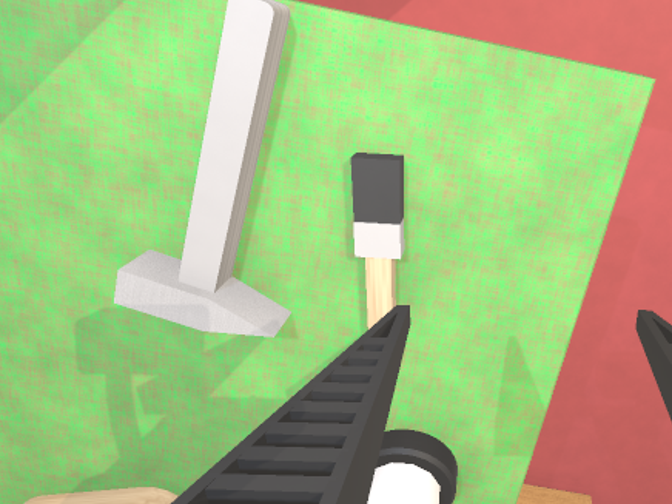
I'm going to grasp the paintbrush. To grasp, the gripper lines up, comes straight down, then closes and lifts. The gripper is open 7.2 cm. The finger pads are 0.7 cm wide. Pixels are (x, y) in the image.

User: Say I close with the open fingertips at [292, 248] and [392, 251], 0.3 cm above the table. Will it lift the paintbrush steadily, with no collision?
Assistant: No.
